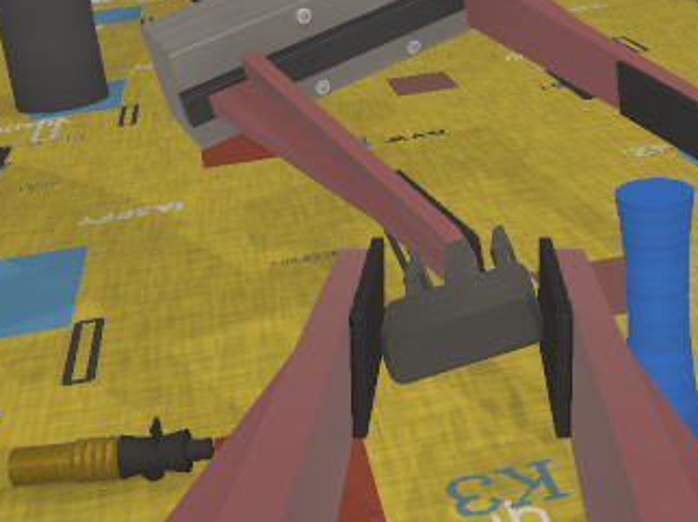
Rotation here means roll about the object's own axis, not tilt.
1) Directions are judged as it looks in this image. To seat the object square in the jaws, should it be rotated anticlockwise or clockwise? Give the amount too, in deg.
18° clockwise

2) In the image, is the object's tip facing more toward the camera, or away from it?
Away
